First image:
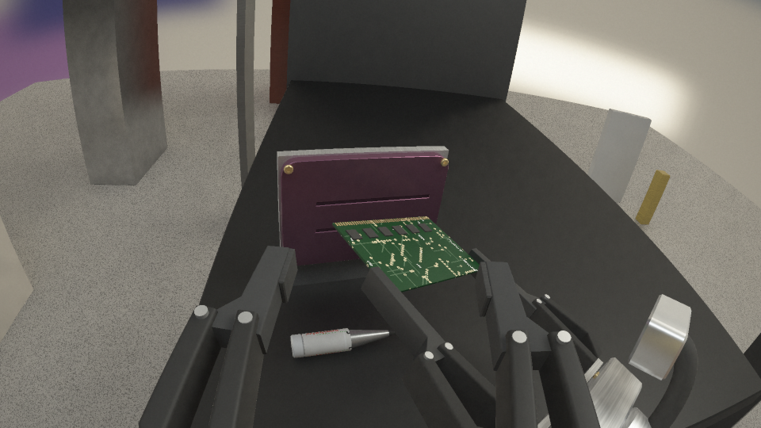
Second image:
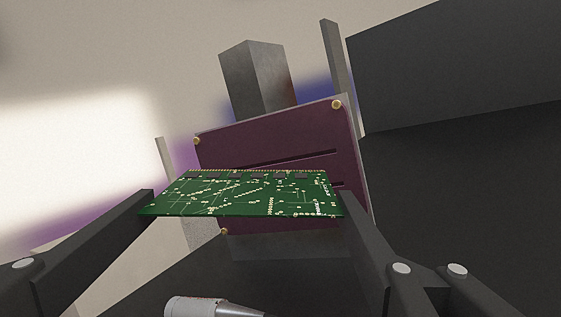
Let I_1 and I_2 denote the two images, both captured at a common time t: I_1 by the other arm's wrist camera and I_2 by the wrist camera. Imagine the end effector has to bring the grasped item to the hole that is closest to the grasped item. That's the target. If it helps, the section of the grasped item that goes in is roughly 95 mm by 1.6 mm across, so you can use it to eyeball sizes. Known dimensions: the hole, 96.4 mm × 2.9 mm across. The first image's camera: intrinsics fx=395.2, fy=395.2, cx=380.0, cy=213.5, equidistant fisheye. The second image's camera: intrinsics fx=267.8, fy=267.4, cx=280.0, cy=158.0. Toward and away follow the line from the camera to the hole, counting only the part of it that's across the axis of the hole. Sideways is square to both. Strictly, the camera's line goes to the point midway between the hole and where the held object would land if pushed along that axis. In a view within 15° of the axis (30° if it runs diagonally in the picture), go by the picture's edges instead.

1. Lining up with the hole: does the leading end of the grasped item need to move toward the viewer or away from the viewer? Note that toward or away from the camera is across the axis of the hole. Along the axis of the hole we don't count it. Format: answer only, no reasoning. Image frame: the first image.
Away
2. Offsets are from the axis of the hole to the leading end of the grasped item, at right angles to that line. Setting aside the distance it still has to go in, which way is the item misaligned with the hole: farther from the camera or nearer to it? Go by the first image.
Nearer
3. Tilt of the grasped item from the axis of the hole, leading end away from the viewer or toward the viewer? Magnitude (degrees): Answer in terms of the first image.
Toward, 15°
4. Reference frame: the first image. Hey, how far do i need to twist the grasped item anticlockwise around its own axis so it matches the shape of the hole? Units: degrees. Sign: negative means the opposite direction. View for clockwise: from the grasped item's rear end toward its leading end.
16
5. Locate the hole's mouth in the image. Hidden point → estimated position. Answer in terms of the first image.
[375, 200]
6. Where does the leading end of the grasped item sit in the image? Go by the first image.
[384, 219]
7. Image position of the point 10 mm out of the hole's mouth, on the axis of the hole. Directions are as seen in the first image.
[379, 206]
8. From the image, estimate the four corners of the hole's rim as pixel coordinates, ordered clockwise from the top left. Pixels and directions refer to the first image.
[318, 202], [428, 194], [427, 197], [317, 205]
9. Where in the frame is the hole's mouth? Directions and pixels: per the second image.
[277, 161]
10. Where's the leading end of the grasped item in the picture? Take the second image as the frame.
[256, 170]
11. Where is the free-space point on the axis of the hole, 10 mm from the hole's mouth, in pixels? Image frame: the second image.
[272, 165]
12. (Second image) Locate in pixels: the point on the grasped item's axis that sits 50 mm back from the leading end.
[245, 200]
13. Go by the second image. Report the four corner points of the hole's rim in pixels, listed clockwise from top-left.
[228, 169], [334, 149], [334, 152], [229, 172]
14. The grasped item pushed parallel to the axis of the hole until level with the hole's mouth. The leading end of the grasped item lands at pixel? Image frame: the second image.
[273, 160]
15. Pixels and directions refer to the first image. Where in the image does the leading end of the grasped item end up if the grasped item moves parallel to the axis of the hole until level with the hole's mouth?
[372, 198]
